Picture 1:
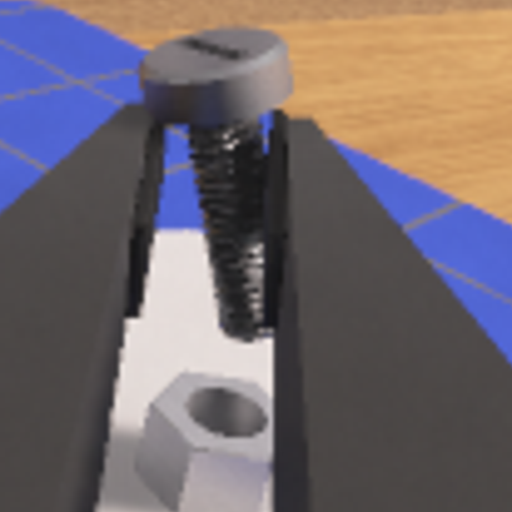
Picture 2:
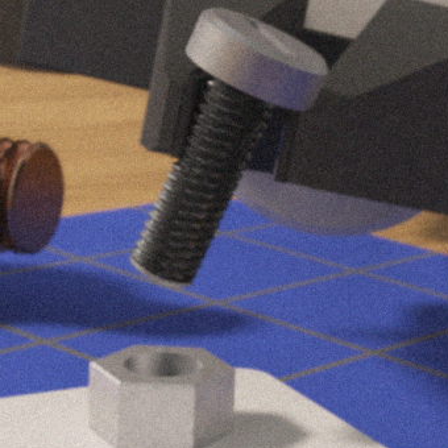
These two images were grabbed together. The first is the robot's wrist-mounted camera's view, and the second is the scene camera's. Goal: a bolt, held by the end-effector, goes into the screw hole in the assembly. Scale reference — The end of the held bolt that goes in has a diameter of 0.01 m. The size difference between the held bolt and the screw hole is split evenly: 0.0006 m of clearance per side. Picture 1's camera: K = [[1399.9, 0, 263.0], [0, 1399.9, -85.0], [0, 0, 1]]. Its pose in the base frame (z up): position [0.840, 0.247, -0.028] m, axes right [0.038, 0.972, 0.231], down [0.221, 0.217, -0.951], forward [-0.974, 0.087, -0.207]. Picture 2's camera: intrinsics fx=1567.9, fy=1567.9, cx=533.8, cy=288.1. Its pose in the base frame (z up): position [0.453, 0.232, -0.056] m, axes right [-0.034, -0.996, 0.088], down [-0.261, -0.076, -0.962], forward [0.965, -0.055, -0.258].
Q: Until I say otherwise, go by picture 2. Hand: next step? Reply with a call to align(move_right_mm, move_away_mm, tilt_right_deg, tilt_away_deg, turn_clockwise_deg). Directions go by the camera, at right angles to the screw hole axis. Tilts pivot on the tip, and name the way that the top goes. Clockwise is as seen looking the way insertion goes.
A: align(0.7, -0.8, -21, 5, 0)
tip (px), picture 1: (256,323)
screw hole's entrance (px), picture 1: (226,412)
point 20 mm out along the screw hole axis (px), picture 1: (261,277)
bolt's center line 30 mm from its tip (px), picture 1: (220,108)
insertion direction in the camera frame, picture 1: [-0.23, 0.95, 0.21]
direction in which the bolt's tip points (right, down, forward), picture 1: [0.15, 0.97, 0.21]
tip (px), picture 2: (160,272)
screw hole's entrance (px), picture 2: (163,364)
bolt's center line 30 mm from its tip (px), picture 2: (245,87)
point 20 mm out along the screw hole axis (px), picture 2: (166,231)
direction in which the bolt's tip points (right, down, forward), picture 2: [-0.45, 0.86, 0.23]
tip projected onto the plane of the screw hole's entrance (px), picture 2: (158,362)
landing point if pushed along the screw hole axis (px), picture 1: (232,416)
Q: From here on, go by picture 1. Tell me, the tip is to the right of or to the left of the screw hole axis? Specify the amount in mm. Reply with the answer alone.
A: right, 0.9 mm
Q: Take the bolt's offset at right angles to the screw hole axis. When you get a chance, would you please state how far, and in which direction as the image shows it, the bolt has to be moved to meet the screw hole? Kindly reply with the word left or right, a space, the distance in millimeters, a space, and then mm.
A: left 0.9 mm
